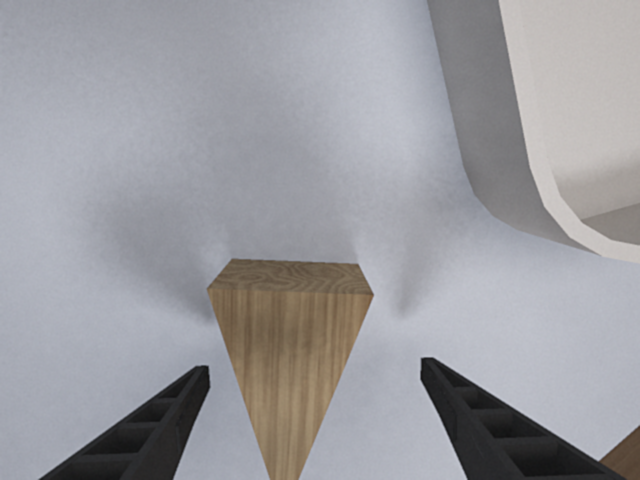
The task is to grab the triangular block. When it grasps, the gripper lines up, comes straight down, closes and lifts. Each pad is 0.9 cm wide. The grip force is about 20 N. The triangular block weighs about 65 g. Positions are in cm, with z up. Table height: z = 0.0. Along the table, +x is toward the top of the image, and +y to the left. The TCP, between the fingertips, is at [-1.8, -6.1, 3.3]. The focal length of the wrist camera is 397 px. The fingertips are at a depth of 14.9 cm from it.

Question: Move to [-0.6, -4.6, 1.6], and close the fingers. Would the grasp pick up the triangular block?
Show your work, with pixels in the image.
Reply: Open fingertips: [182, 329] and [374, 322]
Their height above the table: 1.6 cm
Way in: clear.
The fingers overlap it by 2.8 cm from their tips.
Width at the pads: 4.3 cm
Once gripped, the pads press on it about 20° from head-on.
Weight: about 65 g
Center of mass: [290, 345], 0.6 cm horizontally from the middle of where it's gripped
The pads can hold that.
Answer: Yes.

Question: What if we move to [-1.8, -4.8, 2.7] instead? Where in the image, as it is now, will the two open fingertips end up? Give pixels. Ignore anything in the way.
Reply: [181, 368] and [384, 361]
